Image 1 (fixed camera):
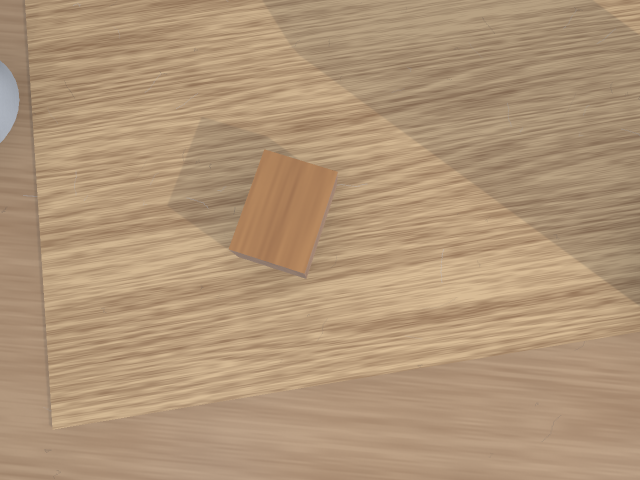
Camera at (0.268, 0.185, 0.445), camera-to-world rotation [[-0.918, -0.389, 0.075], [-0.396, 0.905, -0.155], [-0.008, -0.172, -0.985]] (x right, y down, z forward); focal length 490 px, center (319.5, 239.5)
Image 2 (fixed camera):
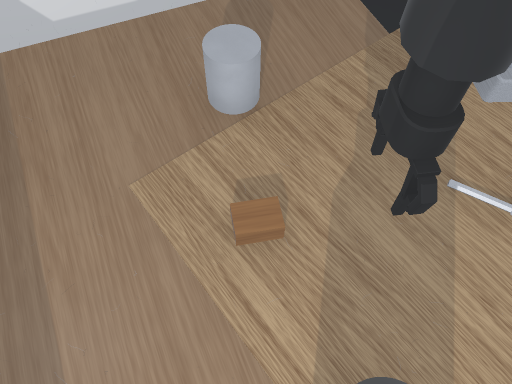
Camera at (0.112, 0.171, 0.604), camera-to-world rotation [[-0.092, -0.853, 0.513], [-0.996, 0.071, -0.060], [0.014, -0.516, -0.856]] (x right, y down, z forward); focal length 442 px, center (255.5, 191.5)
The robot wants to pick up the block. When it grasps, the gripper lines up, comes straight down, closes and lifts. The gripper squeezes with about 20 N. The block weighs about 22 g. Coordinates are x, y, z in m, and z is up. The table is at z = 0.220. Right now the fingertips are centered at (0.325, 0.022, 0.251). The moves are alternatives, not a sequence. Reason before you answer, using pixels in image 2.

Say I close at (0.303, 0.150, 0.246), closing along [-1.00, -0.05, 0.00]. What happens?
Open fingertips: (249, 186) and (258, 243)
Their height above the table: 0.026 m
Way in: clear.
Between the pads: nothing. They close 0.003 m short of it.
Answer: The fingers miss it, and close on air.

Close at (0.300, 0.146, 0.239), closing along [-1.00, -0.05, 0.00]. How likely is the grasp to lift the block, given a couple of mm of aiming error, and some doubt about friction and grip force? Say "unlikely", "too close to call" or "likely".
Open fingertips: (253, 192) and (262, 249)
Their height above the table: 0.019 m
Way in: clear.
The fingers overlap it by 0.005 m from their tips.
Width at the pads: 0.033 m
Once gripped, the pads press on it head-on.
Weight: about 22 g
Center of mass: (256, 220), 0.000 m horizontally from the middle of where it's gripped
The pads can hold that.
Answer: likely

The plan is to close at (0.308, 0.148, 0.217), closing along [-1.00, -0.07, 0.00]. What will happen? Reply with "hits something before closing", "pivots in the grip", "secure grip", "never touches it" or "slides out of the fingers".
Open fingertips: (251, 197) and (260, 251)
Their height above the table: -0.003 m
Way in: a finger hits the table at (265, 250).
Answer: hits something before closing

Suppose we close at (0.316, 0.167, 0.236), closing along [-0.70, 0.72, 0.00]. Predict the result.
Open fingertips: (213, 230) and (255, 188)
Their height above the table: 0.016 m
Way in: clear.
The fingers overlap it by 0.008 m from their tips.
They meet a corner or a slope.
That's too steep for friction to hold.
Answer: It slips out as the fingers close.

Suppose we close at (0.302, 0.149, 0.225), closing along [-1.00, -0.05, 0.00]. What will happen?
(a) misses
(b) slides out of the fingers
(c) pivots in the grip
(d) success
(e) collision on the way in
Open fingertips: (250, 197) and (259, 253)
Their height above the table: 0.005 m
Way in: clear.
The fingers overlap it by 0.018 m from their tips.
Width at the pads: 0.033 m
Once gripped, the pads press on it head-on.
Weight: about 22 g
Center of mass: (256, 220), 0.002 m horizontally from the middle of where it's gripped
The pads can hold that.
Answer: d
